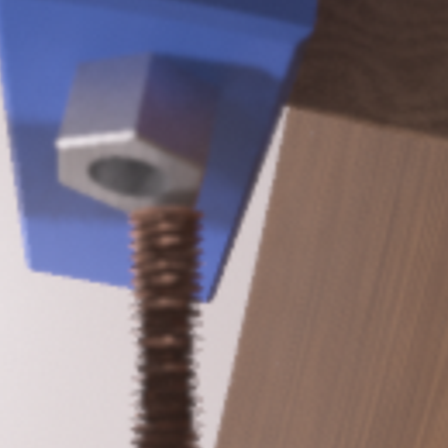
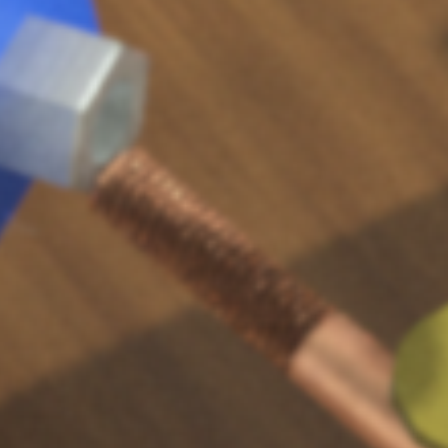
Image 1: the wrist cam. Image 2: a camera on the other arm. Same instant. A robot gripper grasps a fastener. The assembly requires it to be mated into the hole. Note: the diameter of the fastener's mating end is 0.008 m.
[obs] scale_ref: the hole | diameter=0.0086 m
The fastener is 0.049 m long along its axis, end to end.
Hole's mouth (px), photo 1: x=128, y=177
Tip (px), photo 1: x=166, y=212
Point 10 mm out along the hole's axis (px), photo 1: x=110, y=265
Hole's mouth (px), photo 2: x=112, y=121
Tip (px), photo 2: x=115, y=178
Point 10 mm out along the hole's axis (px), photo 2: x=205, y=151
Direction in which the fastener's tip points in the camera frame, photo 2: [-0.77, -0.60, 0.22]
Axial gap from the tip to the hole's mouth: 1.4 mm
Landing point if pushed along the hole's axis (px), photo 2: x=102, y=174
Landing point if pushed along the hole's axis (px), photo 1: x=168, y=200
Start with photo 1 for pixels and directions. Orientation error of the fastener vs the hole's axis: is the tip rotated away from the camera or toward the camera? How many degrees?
Toward, 17°
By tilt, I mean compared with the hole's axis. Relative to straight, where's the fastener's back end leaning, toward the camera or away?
It's leaning away from the camera.
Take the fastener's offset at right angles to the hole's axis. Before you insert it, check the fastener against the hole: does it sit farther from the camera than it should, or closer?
Farther
